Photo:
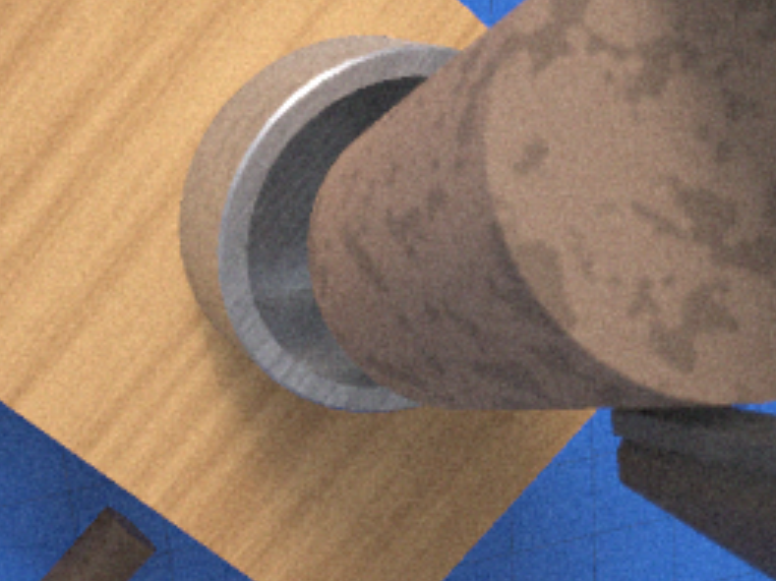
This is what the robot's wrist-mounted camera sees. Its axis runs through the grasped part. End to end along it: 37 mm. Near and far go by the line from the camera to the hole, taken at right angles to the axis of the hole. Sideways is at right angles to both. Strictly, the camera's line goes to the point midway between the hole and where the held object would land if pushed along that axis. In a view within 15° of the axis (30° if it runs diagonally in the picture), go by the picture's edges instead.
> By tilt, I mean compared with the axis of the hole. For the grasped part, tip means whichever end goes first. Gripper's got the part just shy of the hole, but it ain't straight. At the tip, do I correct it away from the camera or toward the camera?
Toward
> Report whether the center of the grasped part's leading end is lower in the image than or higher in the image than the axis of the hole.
higher
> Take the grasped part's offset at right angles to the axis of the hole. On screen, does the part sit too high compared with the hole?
Yes
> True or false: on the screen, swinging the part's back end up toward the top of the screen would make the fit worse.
True
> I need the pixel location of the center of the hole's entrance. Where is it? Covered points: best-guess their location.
[400, 238]
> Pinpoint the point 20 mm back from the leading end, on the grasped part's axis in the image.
[577, 211]
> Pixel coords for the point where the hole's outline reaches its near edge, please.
[266, 175]
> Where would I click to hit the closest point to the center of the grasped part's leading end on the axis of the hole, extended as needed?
[443, 258]
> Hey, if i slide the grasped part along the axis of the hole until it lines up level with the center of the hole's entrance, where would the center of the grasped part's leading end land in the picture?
[412, 235]
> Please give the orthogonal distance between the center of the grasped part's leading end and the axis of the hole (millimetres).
1
